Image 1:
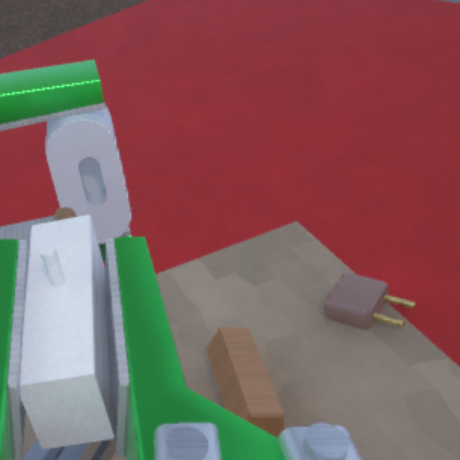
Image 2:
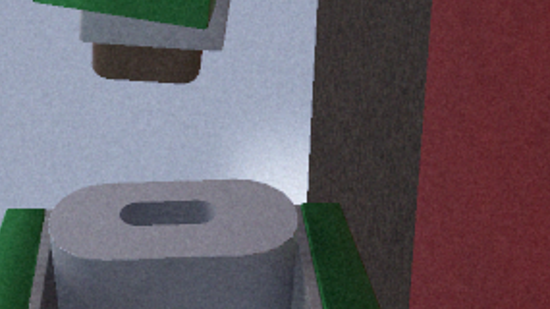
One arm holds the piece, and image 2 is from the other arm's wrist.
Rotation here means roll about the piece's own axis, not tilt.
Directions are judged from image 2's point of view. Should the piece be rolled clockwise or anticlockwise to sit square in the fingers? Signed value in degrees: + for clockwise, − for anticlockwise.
+13
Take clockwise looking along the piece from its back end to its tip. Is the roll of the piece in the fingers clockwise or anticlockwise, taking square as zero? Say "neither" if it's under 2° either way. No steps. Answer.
Anticlockwise
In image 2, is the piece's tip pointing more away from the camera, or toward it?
Away
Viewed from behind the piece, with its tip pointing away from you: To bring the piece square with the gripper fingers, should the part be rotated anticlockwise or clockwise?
Clockwise
